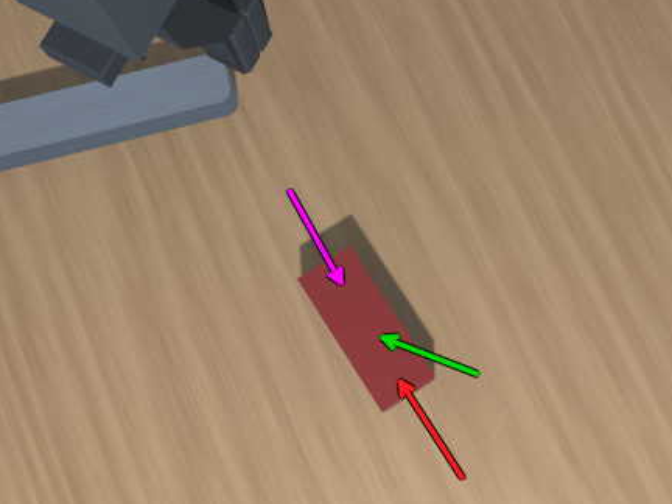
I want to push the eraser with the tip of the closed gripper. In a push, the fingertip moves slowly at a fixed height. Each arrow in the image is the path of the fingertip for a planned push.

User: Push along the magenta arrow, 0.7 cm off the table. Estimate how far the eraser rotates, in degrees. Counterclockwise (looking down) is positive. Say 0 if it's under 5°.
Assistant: 0
